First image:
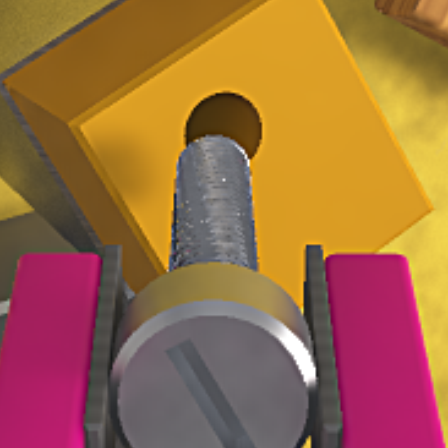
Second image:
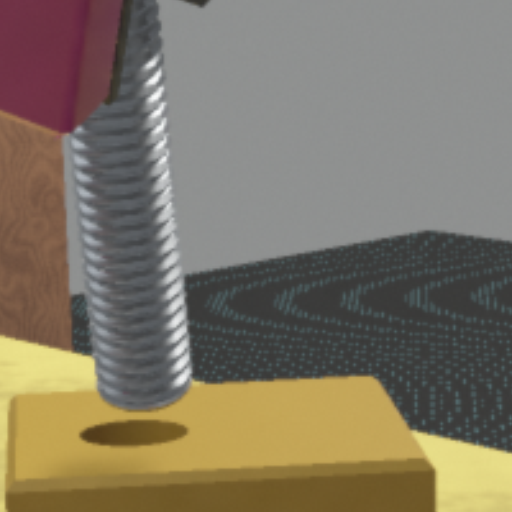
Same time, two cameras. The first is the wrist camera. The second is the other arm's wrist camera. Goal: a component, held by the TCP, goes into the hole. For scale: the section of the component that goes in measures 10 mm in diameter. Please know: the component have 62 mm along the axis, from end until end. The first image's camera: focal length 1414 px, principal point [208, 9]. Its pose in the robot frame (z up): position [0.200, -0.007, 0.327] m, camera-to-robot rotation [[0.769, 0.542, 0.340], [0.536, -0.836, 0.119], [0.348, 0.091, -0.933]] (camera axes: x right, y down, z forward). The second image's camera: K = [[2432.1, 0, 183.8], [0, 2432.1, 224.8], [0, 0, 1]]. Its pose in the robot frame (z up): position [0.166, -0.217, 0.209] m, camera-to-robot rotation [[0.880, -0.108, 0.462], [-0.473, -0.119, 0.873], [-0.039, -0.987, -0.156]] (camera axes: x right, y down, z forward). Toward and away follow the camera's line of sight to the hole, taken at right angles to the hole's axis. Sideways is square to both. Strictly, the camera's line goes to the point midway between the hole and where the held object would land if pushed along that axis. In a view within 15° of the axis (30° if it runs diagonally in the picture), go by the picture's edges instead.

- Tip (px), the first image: [213, 169]
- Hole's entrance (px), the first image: [223, 133]
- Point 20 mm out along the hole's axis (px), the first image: [281, 161]
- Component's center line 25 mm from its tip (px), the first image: [213, 242]
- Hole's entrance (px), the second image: [133, 432]
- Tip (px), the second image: [144, 386]
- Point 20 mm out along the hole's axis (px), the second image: [125, 242]
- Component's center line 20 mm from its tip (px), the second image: [127, 217]
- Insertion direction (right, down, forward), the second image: [0.04, 0.99, 0.16]
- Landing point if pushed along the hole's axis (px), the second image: [147, 444]
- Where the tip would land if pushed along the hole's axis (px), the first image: [197, 160]

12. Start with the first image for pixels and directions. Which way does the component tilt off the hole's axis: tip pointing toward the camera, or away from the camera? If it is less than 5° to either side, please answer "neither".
Away

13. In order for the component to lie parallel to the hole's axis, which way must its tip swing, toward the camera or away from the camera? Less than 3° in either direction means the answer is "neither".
Toward

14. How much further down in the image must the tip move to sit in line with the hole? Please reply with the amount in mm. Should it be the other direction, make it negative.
-4.9

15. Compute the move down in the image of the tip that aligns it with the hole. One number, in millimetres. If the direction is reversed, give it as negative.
-4.9

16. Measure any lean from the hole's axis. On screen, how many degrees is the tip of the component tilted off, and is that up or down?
17°, up

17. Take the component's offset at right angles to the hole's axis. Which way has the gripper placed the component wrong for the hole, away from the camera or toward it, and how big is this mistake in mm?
Toward the camera, 1.5 mm.

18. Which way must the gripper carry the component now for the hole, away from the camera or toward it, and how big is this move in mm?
Away from the camera, 1.5 mm.

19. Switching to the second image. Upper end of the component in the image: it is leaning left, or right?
left

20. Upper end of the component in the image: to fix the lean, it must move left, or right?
right
